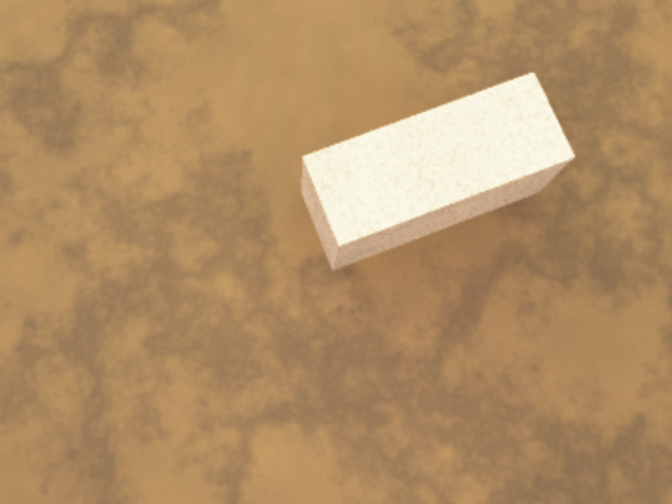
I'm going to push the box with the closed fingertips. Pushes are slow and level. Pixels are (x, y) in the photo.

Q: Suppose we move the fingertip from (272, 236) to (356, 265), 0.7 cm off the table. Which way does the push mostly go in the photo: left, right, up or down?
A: right

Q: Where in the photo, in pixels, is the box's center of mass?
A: (428, 176)

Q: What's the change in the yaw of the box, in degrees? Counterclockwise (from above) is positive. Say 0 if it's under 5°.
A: 12
